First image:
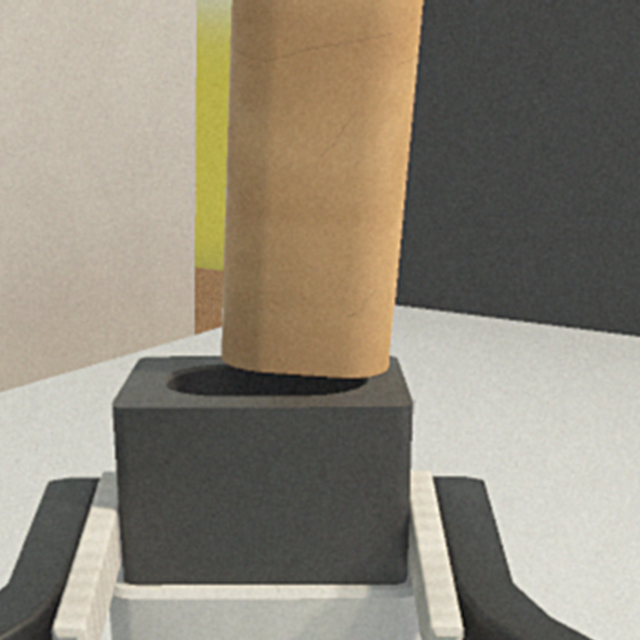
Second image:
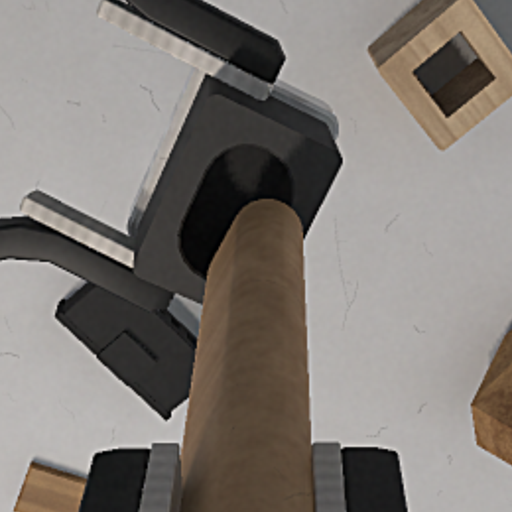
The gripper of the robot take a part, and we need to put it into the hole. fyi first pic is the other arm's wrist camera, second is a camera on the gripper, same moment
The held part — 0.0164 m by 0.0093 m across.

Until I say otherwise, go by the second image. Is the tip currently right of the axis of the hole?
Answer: yes

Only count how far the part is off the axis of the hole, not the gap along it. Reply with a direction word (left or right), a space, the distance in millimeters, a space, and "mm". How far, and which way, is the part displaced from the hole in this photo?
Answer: right 1.7 mm

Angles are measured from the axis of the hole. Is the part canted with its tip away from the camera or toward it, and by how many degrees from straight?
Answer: Tip toward the camera, 2°

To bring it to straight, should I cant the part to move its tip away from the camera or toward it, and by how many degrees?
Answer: Tip away from the camera, 2°

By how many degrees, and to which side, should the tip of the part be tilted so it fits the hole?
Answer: 4° to the left

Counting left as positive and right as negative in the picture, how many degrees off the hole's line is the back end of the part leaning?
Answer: 4°

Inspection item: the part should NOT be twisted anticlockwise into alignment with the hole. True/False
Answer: False

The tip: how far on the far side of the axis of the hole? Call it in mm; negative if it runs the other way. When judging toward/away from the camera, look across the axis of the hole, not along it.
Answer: 5.5
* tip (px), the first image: (304, 360)
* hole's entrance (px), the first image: (265, 379)
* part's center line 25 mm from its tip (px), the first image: (321, 86)
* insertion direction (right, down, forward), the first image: [0.01, 0.94, 0.35]
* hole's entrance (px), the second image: (235, 215)
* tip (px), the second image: (254, 255)
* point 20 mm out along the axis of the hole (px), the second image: (241, 267)
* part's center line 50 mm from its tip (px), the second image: (243, 444)
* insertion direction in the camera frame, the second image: [-0.06, -0.48, 0.88]
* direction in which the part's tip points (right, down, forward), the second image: [0.01, -0.51, 0.86]
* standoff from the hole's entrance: 0.7 mm
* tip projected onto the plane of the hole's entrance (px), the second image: (254, 254)
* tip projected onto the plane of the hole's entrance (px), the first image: (304, 367)

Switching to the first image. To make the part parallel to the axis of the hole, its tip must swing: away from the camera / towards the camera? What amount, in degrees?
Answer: towards, 3°

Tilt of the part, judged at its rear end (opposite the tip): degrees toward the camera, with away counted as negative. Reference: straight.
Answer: 3°
